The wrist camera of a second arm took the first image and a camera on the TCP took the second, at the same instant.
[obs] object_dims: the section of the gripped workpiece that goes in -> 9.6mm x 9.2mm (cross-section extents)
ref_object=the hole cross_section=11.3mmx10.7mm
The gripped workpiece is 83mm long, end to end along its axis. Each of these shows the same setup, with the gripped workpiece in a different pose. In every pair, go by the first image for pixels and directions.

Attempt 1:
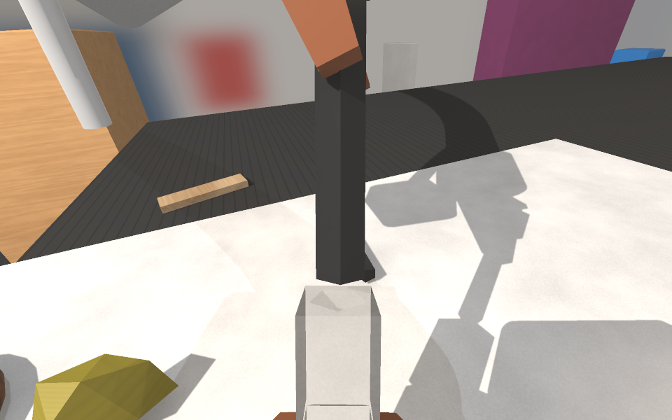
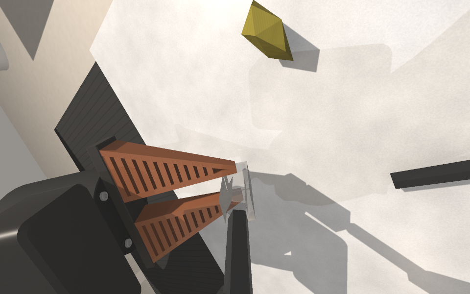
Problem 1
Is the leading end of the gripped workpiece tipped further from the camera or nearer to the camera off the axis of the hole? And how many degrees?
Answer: 0°
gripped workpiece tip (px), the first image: [340, 276]
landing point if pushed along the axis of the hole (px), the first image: [340, 298]
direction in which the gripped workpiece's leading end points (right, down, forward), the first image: [0.00, 1.00, 0.07]
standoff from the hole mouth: 0.45 cm

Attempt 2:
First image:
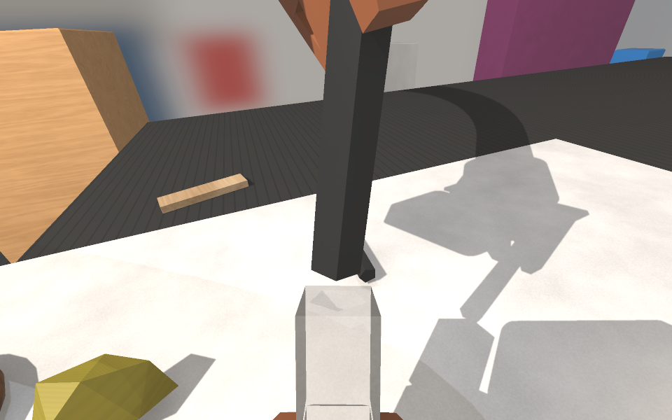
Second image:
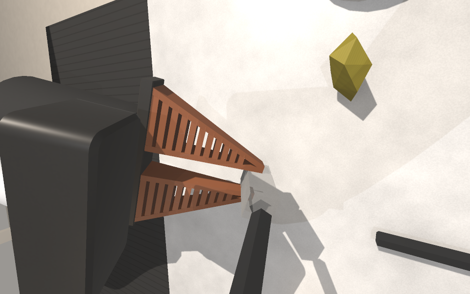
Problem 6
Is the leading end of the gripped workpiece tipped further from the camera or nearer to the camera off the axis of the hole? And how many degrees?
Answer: 13° further
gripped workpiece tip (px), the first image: [335, 267]
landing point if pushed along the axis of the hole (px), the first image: [335, 299]
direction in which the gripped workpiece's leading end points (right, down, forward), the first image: [-0.09, 0.95, 0.30]
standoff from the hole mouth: 0.66 cm

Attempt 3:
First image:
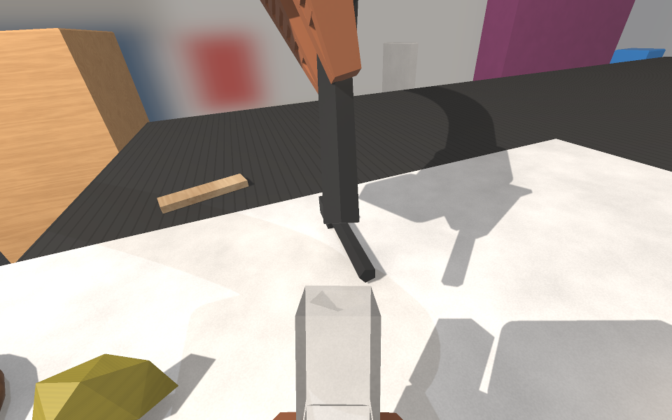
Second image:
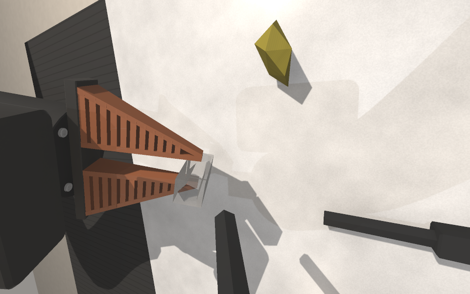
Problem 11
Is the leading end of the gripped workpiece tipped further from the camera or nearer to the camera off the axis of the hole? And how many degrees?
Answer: 8° nearer
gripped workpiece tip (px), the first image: [341, 223]
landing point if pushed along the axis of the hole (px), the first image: [341, 269]
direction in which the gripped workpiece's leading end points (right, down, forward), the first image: [0.04, 1.00, -0.06]
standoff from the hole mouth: 1.30 cm

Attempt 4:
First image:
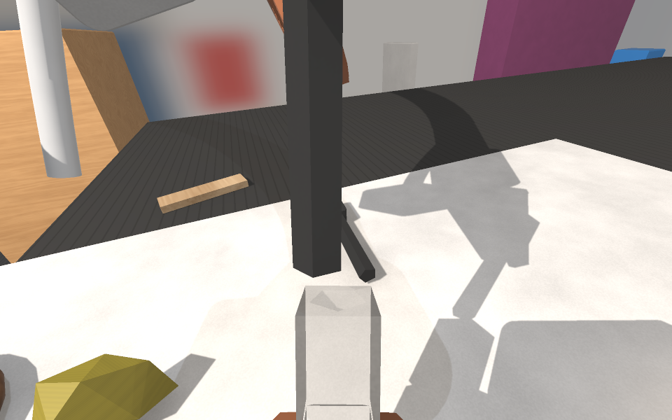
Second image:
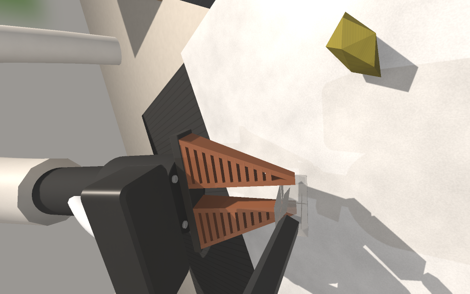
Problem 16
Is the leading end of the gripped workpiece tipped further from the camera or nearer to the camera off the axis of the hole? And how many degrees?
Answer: 10° further
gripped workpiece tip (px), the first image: [318, 265]
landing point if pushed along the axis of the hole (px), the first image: [318, 298]
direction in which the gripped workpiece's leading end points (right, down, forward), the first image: [0.00, 0.97, 0.25]
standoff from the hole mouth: 0.68 cm

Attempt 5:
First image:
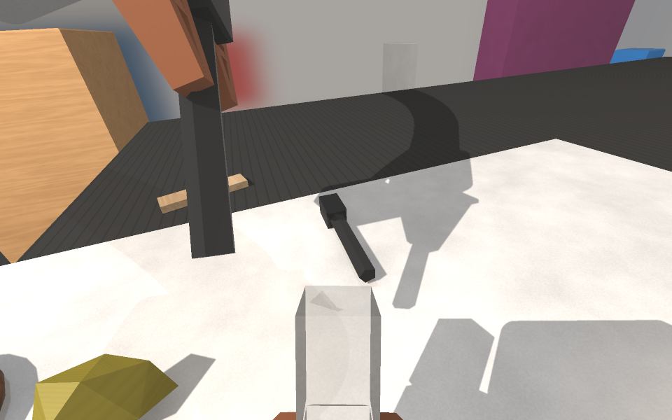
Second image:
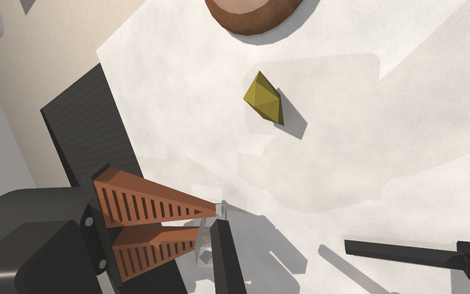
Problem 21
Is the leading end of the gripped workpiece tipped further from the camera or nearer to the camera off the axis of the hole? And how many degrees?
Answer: 13° nearer
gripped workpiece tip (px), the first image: [216, 255]
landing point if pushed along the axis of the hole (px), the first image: [217, 285]
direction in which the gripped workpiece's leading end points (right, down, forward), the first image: [0.14, 0.98, -0.12]
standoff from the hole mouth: 0.70 cm
